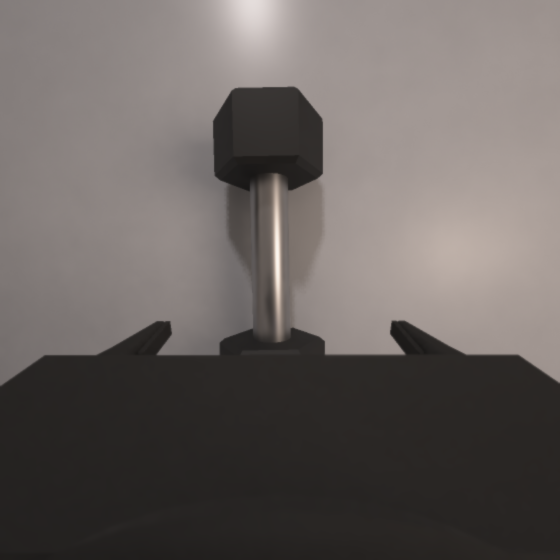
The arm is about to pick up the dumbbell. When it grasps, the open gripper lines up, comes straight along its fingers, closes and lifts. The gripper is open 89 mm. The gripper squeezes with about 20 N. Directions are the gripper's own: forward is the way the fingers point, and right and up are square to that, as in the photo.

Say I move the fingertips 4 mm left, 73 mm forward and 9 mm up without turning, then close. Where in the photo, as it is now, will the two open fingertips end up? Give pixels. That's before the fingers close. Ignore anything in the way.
(205, 262) and (342, 262)

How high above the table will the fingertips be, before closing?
26 mm

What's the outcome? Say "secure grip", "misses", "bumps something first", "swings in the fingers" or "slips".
secure grip
